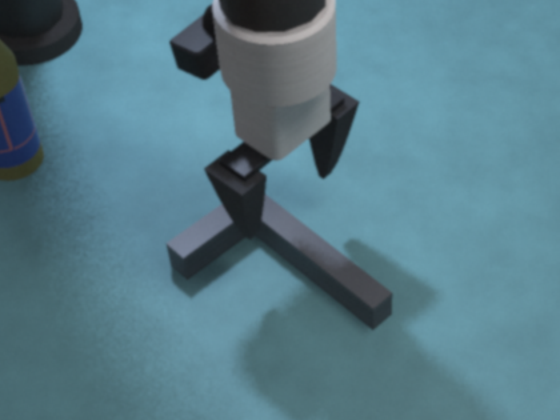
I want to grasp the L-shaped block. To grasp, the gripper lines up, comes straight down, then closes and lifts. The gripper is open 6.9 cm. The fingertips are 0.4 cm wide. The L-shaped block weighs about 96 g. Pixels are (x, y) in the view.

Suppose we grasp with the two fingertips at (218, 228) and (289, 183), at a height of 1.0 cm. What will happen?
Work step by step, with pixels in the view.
Way in: a finger hits the L-shaped block at (211, 220).
Answer: A finger hits the L-shaped block on the way in.
